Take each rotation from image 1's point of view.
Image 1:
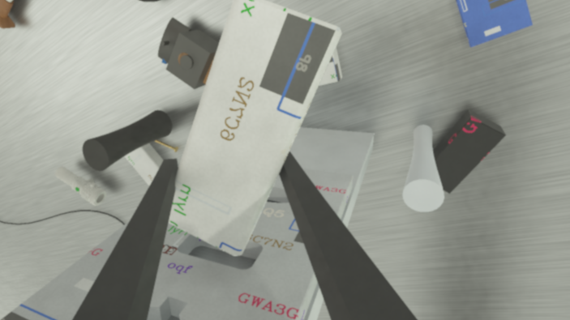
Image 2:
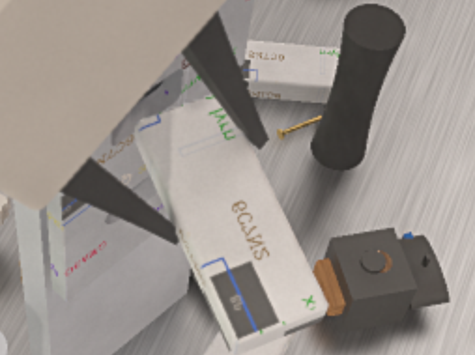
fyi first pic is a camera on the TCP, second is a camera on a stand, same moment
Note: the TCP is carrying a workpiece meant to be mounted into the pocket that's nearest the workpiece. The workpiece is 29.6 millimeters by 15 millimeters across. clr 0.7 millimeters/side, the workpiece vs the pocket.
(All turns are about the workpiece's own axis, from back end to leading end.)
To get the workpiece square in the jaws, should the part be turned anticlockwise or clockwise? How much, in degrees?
19 deg anticlockwise
